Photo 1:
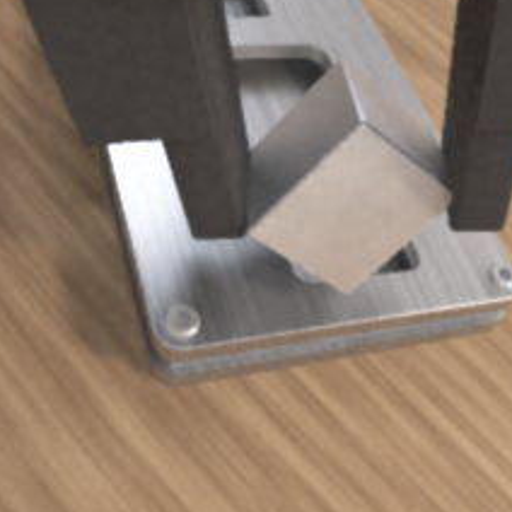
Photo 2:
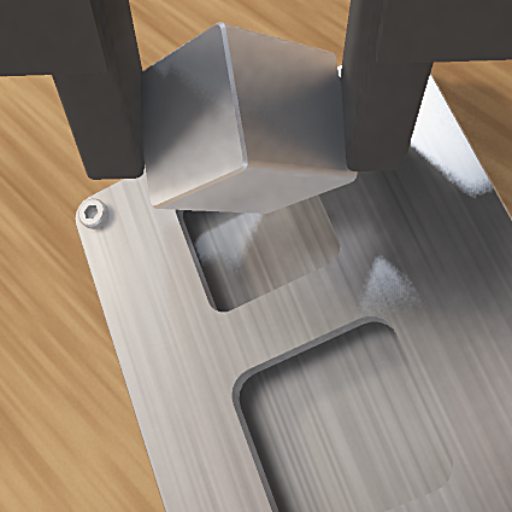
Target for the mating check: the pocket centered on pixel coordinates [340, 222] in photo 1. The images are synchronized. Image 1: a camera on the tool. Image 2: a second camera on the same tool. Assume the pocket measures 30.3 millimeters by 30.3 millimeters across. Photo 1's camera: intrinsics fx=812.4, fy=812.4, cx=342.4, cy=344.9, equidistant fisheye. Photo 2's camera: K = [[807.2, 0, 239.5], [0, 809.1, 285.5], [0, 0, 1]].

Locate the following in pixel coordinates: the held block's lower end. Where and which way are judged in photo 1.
[293, 226]
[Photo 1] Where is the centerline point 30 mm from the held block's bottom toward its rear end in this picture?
[400, 124]
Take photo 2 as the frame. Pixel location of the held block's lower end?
[298, 136]
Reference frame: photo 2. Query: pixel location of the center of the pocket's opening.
[254, 226]
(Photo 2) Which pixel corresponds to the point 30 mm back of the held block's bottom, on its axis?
[184, 119]
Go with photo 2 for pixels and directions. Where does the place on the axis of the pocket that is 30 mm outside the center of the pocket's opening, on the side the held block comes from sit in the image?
[204, 169]
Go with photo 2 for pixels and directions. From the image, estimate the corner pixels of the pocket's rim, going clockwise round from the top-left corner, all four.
[170, 199], [292, 137], [346, 255], [214, 318]
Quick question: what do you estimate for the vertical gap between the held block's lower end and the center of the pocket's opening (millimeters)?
11.0 mm
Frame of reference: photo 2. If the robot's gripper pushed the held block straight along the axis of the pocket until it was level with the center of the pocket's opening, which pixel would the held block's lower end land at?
[311, 159]
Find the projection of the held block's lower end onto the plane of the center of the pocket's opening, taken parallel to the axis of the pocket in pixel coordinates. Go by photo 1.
[281, 259]
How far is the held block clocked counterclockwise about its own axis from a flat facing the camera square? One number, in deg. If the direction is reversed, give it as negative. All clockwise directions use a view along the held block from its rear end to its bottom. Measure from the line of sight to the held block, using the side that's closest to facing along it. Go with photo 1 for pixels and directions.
31
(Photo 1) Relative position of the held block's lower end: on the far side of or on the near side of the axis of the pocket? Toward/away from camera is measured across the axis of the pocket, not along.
near side
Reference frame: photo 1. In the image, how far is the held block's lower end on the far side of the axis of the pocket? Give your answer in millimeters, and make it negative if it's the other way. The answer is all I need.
-16.4
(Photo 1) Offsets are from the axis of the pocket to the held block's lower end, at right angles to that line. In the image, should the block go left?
No
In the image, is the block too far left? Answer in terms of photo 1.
Yes
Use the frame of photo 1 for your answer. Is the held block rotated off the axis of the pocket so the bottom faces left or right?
left
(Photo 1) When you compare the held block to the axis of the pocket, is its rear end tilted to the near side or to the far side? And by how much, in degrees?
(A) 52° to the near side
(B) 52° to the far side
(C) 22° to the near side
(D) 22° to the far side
D
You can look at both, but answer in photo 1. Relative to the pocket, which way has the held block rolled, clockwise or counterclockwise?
clockwise
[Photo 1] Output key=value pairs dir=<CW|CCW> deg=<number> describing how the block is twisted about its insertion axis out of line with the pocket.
dir=CW deg=18
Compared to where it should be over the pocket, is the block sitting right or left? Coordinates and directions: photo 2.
right
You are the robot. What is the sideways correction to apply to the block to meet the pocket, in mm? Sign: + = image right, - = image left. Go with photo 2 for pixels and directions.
-12.8 mm
